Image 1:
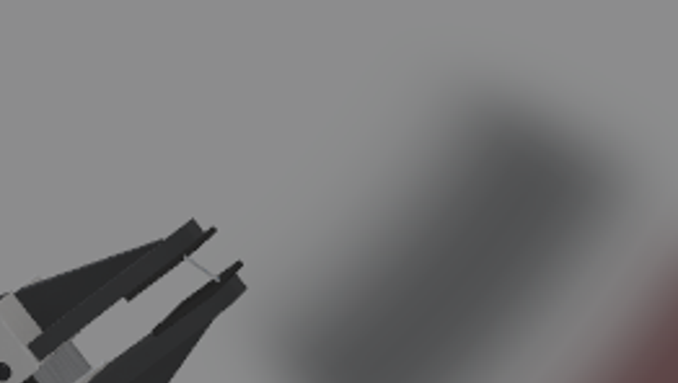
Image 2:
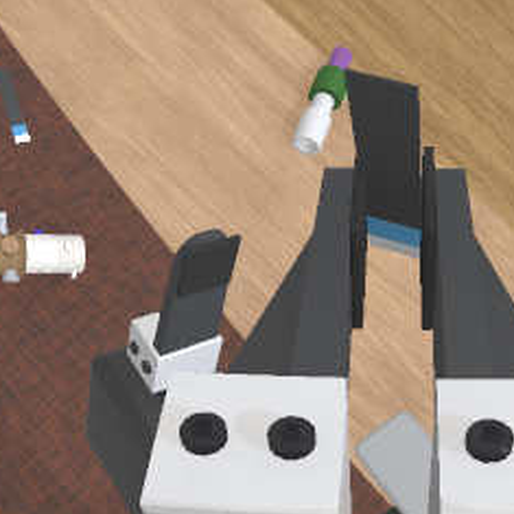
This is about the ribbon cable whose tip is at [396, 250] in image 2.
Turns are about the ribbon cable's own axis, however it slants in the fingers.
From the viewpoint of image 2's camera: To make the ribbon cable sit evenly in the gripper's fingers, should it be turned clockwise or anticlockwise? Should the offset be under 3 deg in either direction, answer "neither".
Anticlockwise
